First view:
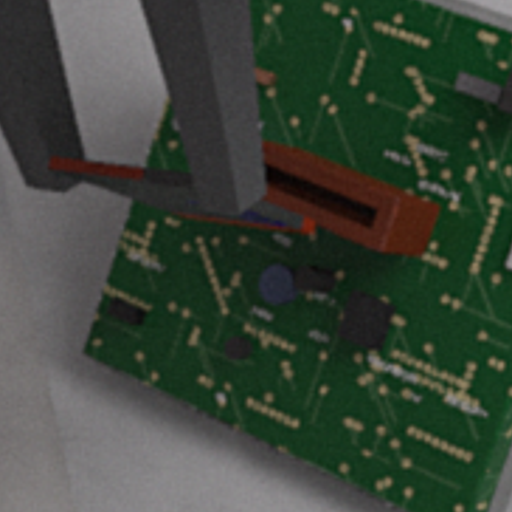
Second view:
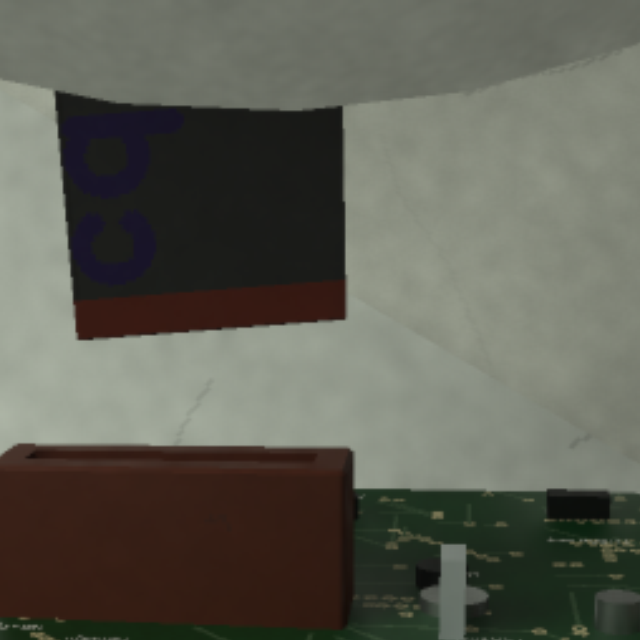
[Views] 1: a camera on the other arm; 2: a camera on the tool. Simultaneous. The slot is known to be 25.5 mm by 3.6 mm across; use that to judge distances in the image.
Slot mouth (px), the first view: [312, 193]
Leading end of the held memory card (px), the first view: [248, 219]
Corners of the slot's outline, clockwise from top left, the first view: [255, 158], [378, 209], [371, 229], [248, 178]
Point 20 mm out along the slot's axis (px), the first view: [238, 180]
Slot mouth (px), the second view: [170, 456]
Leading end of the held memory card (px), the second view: [210, 327]
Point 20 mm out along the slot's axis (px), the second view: [163, 222]
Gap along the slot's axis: 10.4 mm
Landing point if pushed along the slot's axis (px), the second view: [213, 441]
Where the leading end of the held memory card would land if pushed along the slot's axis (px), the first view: [286, 224]

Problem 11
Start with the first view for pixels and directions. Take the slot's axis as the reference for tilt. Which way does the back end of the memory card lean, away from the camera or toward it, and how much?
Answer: Toward the camera, 2 degrees.

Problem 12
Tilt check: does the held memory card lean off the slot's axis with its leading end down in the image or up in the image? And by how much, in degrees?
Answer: Down, 7 degrees

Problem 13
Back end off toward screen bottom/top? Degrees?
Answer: Toward screen top, 7°

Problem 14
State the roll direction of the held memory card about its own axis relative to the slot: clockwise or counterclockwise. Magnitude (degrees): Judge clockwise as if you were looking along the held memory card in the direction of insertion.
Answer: Counterclockwise, 13 degrees

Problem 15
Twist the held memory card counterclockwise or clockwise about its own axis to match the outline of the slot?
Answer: Clockwise

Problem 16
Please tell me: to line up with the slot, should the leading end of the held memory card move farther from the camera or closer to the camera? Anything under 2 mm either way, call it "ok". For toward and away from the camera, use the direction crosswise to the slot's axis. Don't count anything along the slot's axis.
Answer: Closer

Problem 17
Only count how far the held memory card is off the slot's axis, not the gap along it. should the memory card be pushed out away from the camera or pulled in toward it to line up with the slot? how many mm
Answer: pulled in toward the camera, 4.1 mm

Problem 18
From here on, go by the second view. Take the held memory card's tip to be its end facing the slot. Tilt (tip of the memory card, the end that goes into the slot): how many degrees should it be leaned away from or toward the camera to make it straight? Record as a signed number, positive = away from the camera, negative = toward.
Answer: -8°

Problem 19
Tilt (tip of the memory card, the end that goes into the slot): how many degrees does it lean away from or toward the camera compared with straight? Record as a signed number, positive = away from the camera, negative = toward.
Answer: 8°
